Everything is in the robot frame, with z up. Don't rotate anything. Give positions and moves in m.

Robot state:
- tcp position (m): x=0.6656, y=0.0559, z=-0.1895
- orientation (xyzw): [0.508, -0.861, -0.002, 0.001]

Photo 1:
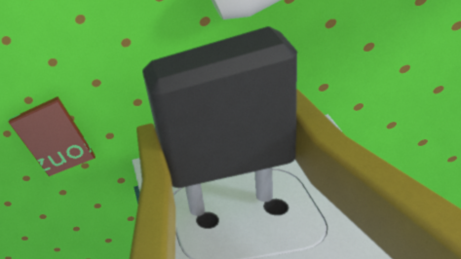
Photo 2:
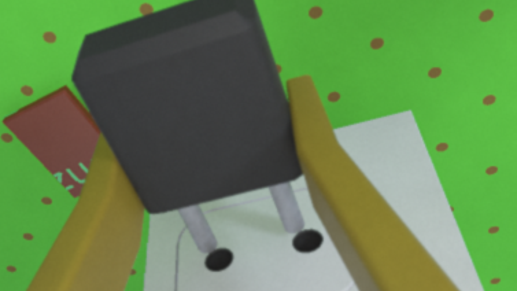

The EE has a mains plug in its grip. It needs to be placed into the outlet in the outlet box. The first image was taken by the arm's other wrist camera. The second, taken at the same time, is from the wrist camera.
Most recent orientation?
[0.508, -0.861, -0.002, 0.001]
